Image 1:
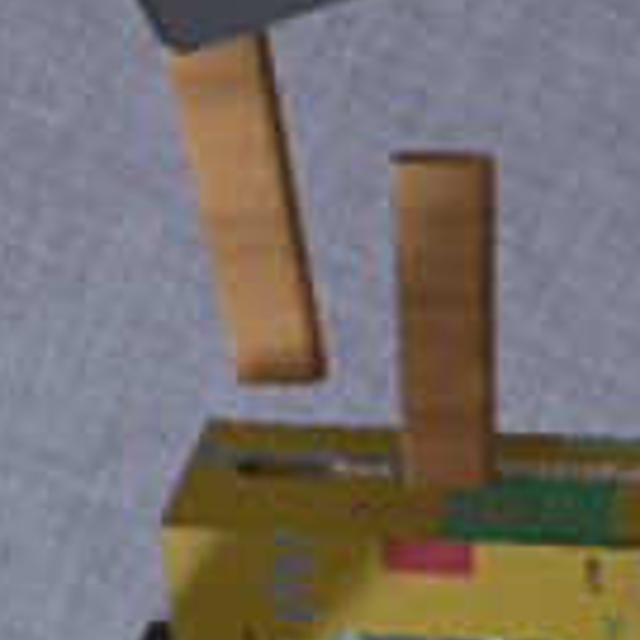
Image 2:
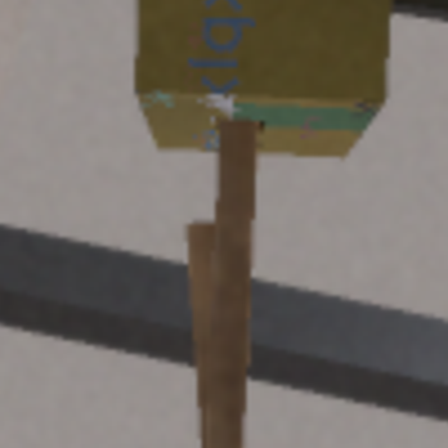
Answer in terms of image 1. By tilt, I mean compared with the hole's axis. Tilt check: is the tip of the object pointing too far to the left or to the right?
right

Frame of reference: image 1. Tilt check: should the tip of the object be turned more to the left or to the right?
left

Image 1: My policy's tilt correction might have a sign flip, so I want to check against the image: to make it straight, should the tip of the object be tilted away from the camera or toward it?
The tip should be tilted toward the camera.

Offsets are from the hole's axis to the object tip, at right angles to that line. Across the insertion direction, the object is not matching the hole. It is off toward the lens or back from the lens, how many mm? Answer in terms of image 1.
Back from the lens, 3 mm.

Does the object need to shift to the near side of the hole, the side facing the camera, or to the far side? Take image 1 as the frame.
near
